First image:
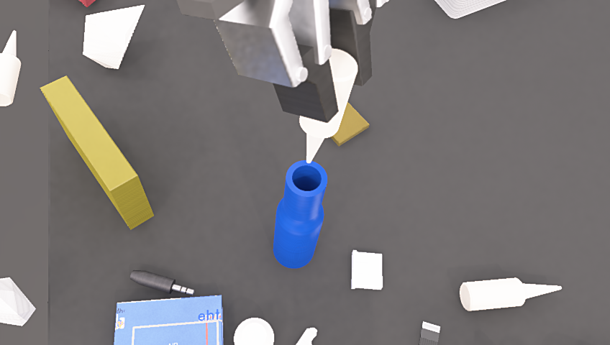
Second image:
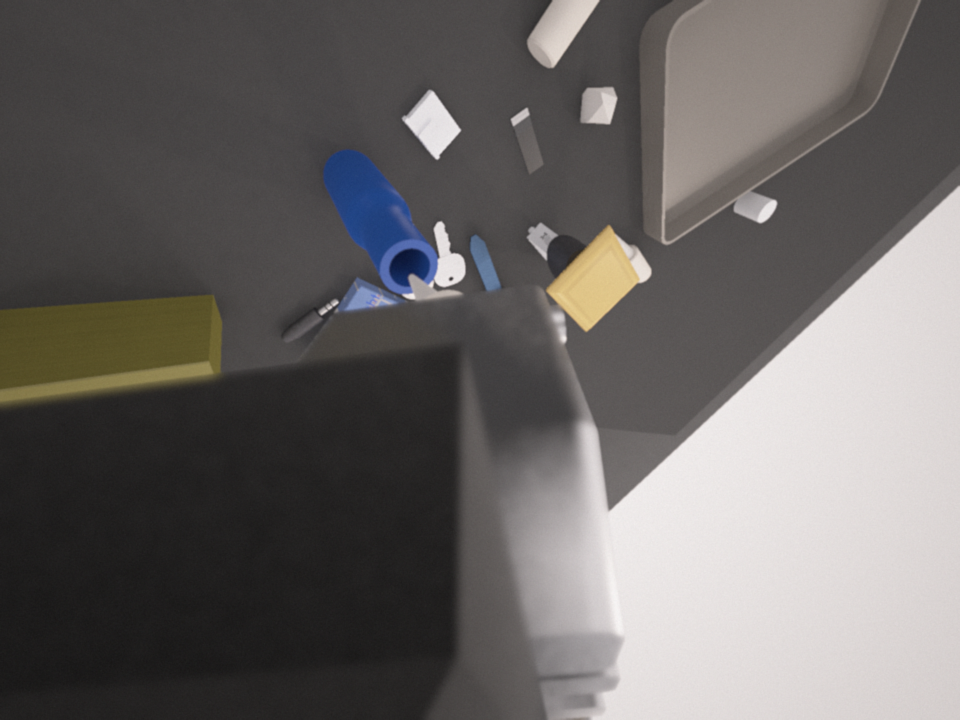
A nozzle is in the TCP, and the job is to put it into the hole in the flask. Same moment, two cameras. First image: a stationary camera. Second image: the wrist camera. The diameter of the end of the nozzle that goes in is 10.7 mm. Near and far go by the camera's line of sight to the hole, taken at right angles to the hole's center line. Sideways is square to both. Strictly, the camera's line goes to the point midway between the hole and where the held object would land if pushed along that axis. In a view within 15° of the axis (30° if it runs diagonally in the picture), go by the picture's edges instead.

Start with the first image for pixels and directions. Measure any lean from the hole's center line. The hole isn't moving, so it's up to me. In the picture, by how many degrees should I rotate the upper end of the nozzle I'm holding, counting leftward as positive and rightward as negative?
3°
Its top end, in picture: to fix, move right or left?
left
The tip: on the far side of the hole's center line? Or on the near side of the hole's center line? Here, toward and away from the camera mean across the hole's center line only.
far side
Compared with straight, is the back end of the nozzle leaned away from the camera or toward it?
Away from the camera
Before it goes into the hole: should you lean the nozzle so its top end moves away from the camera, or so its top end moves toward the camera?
toward
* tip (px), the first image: [308, 161]
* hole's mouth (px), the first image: [306, 178]
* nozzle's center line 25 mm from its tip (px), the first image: [317, 129]
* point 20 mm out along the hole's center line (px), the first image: [310, 157]
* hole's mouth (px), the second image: [410, 268]
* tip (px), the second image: [411, 277]
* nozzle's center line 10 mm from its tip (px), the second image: [421, 290]
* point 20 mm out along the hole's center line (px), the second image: [429, 297]
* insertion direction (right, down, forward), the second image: [-0.44, -0.62, 0.65]
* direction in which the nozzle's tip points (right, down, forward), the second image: [-0.43, -0.54, 0.72]
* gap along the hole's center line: 11 mm
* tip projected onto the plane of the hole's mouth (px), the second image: [402, 262]
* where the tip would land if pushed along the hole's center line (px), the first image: [306, 171]
